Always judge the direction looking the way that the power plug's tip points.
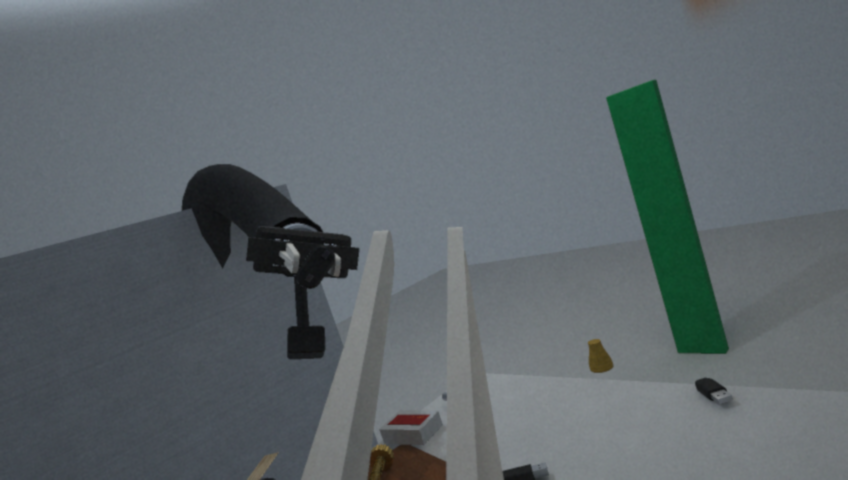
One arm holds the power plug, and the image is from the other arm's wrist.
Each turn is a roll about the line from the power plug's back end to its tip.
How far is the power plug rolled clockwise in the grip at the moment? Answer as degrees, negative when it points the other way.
-29
